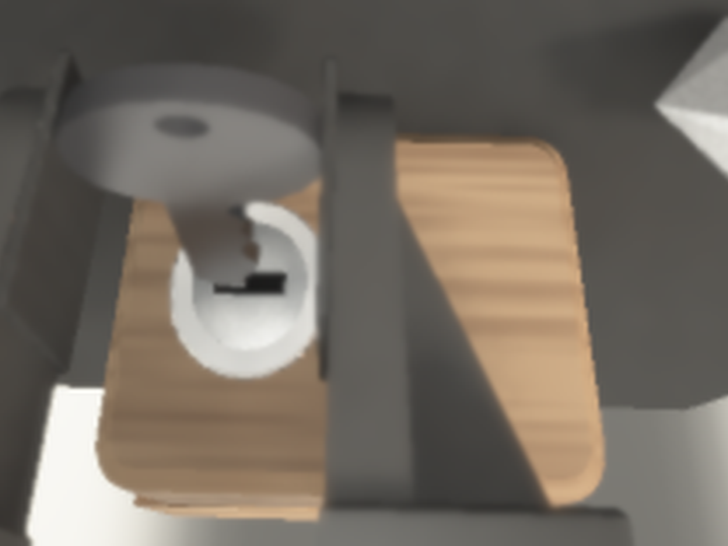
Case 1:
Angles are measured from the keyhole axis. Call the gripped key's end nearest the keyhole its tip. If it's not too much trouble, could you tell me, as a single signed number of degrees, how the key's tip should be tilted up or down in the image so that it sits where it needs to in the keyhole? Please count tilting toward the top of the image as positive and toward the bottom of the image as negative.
+2.3°
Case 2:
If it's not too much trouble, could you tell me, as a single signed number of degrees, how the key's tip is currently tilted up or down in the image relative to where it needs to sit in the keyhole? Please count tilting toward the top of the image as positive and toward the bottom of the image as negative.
-2.3°
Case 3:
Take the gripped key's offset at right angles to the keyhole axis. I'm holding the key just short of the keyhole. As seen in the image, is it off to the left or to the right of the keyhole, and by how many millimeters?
To the left, 0.8 mm
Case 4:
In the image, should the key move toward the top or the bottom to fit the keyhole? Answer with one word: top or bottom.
top
